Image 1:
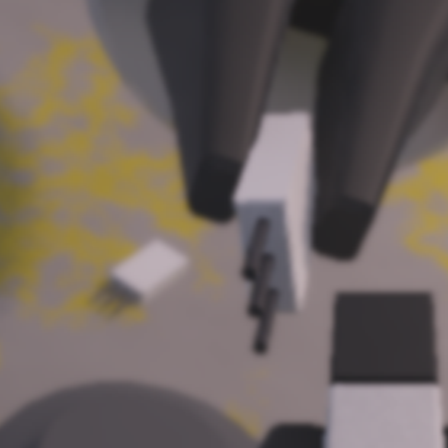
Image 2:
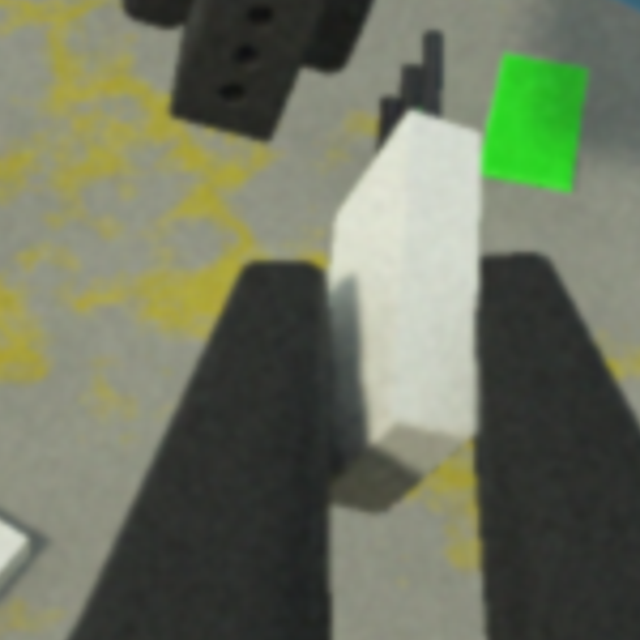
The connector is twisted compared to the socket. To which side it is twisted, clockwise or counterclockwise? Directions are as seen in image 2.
Clockwise
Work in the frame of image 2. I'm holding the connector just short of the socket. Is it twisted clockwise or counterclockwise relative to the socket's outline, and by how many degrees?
Clockwise, 4 degrees.
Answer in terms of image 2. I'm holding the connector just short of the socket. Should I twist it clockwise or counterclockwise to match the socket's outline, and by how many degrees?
Counterclockwise, 4 degrees.
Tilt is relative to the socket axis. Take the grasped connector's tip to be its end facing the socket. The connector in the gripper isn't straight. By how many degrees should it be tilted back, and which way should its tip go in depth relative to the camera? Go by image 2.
8°, tip away from the camera
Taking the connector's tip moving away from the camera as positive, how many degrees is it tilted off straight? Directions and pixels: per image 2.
-8°
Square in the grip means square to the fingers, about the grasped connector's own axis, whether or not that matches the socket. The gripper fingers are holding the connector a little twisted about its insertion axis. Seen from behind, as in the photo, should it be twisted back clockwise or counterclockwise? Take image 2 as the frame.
Counterclockwise
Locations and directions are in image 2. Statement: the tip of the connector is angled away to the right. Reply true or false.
true
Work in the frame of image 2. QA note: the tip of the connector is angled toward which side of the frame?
Right
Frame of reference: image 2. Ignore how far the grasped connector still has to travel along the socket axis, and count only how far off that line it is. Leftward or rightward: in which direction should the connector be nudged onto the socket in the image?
Leftward
